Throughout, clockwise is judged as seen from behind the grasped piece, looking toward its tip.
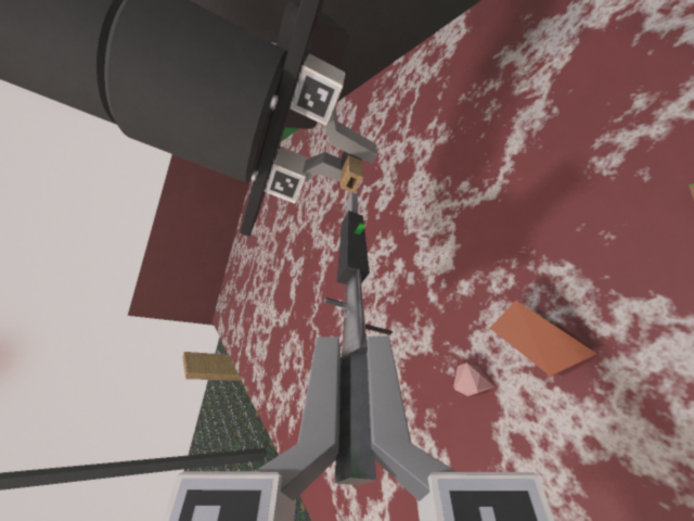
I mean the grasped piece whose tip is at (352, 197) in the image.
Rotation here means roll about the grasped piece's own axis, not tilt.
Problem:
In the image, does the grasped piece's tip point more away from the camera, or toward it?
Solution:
Away
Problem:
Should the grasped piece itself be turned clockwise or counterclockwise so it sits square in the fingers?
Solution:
Counterclockwise
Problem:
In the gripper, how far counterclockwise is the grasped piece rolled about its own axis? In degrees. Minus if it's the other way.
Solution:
-26.7
